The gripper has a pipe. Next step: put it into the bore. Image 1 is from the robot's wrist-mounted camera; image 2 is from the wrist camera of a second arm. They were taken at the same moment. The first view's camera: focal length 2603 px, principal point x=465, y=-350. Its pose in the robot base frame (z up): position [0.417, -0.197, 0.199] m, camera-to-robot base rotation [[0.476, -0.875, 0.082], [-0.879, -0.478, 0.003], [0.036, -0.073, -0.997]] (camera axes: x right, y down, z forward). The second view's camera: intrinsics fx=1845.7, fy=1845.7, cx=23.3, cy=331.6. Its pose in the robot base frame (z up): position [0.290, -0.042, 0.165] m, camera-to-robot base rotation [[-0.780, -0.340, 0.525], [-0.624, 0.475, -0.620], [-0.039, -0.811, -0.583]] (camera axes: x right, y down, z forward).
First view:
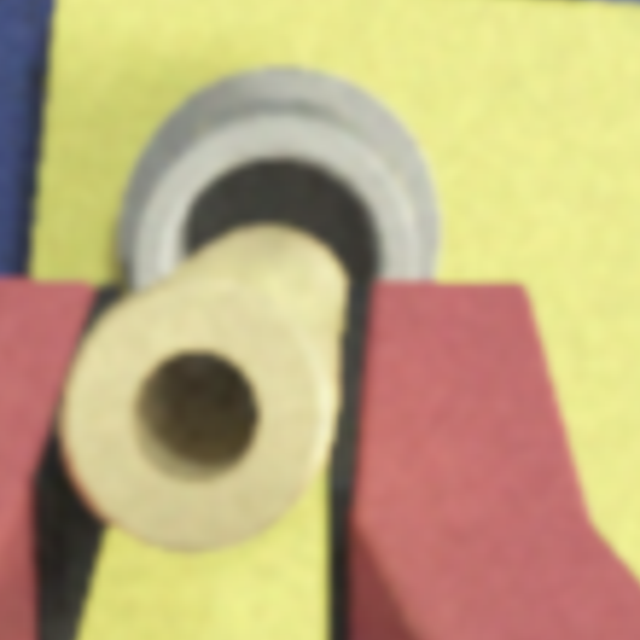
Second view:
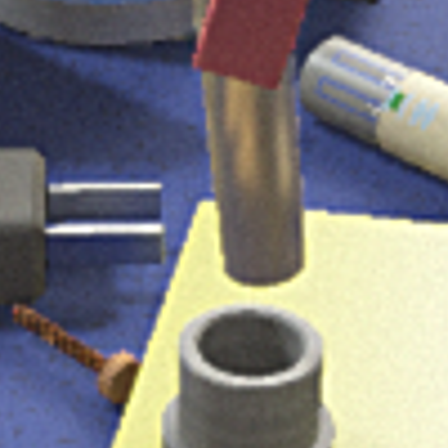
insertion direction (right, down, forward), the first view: [-0.04, 0.07, 1.00]
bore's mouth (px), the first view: x=273, y=261
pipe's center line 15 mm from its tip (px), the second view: x=255, y=158
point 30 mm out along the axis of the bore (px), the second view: x=259, y=136
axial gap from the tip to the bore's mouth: 12.2 mm
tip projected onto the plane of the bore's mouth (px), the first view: x=271, y=281
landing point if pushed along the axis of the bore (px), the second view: x=261, y=344
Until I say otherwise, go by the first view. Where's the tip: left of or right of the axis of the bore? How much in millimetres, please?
0.1 mm left
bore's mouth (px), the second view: x=251, y=343
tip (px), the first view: x=264, y=315
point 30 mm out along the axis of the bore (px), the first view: x=253, y=351
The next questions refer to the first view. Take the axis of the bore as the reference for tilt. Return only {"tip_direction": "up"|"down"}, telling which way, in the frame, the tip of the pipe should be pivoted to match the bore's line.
{"tip_direction": "up"}
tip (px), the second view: x=264, y=264
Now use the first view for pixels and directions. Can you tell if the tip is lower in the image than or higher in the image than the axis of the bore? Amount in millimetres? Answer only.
1.3 mm lower
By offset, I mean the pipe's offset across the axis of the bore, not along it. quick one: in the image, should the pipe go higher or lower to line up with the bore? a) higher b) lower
a
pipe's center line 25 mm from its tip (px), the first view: x=241, y=348
